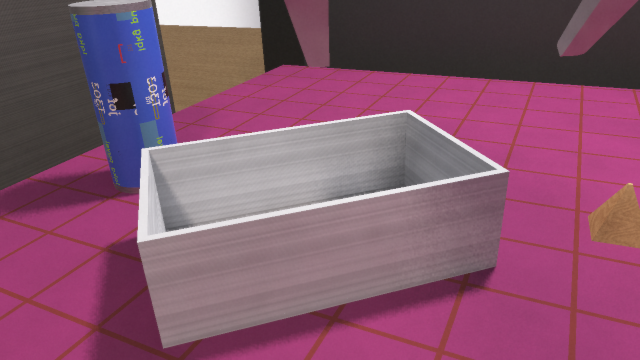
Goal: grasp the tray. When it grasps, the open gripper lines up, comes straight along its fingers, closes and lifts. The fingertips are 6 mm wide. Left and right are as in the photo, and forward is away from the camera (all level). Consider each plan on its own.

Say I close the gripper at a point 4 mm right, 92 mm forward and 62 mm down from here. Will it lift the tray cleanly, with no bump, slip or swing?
No.

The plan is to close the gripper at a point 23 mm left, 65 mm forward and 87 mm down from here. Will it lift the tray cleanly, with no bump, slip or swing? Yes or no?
No

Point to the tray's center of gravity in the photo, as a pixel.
(311, 216)
